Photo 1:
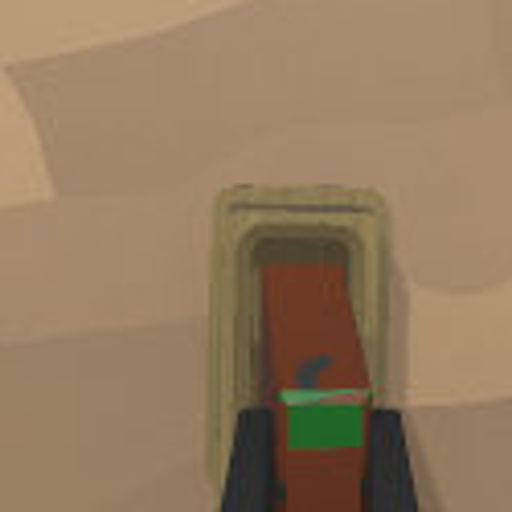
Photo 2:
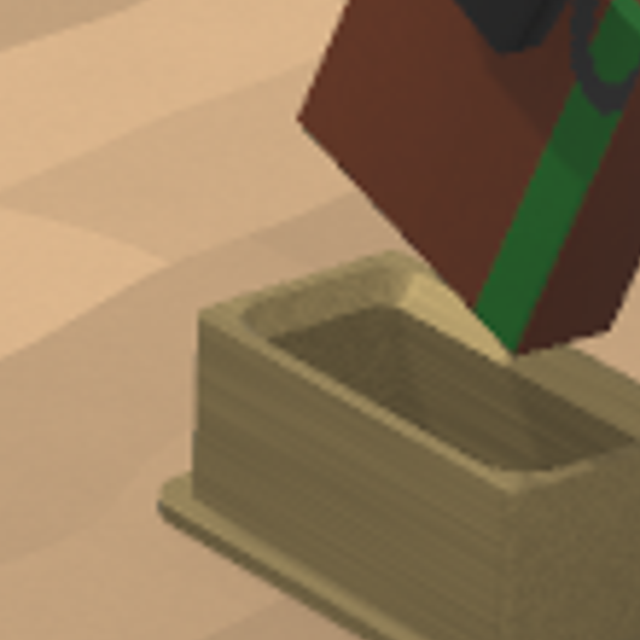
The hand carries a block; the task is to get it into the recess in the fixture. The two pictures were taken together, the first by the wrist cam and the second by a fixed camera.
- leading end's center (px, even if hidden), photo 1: (300, 359)
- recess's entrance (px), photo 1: (299, 356)
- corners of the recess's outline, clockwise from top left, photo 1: (252, 238), (351, 240), (345, 472), (247, 470)
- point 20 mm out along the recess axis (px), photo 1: (301, 386)
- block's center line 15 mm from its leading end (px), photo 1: (312, 436)
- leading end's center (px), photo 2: (448, 233)
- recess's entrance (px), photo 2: (452, 368)
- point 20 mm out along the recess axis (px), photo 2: (466, 72)
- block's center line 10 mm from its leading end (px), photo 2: (502, 111)
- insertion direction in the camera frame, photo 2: [-0.02, 0.91, 0.41]
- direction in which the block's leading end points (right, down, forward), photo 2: [-0.29, 0.75, 0.60]
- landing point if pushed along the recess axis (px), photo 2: (442, 363)
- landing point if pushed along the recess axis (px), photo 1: (299, 347)
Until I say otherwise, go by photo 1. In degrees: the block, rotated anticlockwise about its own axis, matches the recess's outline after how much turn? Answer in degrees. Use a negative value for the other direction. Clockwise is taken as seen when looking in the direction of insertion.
-2
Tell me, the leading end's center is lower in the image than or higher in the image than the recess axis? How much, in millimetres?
1 mm higher
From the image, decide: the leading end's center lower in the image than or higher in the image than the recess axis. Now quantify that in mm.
1 mm higher
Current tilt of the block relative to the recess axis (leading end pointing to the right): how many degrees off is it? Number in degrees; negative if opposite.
-4
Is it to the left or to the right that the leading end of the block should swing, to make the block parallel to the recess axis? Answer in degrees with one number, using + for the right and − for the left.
+4
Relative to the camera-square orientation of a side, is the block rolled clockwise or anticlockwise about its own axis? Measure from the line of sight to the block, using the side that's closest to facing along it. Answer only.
clockwise
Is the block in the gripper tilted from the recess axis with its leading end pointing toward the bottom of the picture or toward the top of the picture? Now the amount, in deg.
21° up
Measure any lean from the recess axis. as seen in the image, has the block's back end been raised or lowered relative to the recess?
it's been lowered.
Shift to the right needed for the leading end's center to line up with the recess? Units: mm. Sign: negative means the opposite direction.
0
